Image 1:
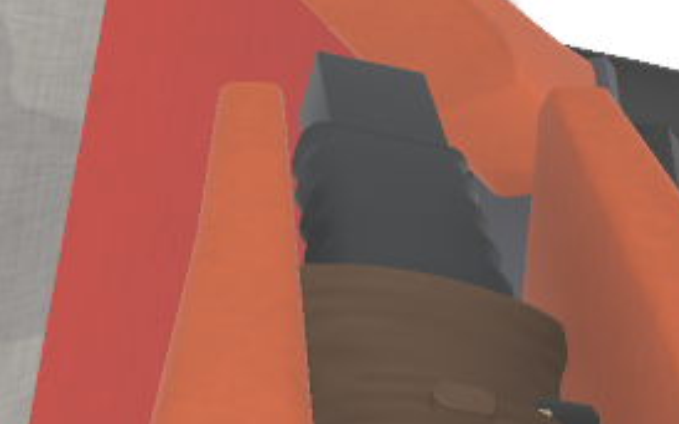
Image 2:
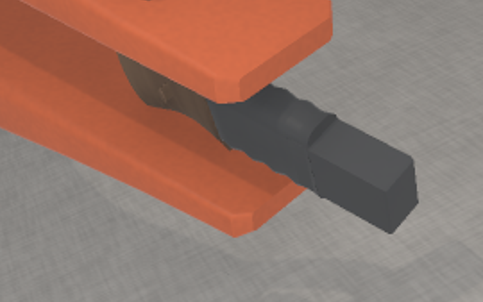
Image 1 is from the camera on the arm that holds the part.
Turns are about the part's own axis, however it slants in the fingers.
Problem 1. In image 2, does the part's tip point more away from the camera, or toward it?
Toward

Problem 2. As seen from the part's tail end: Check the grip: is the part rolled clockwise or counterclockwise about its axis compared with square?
Clockwise
